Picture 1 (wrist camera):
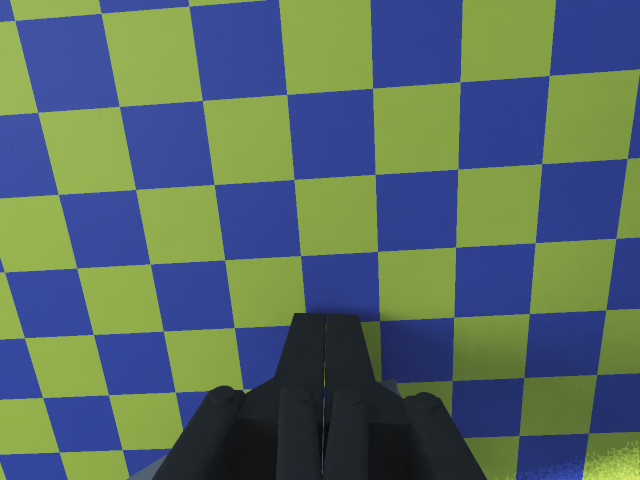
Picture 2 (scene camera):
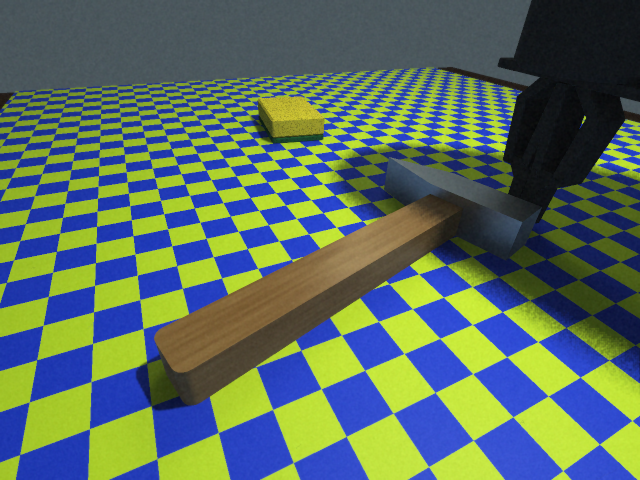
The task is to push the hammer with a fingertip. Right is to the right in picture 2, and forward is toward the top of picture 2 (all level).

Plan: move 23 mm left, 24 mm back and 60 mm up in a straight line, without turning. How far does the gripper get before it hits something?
About 21 mm
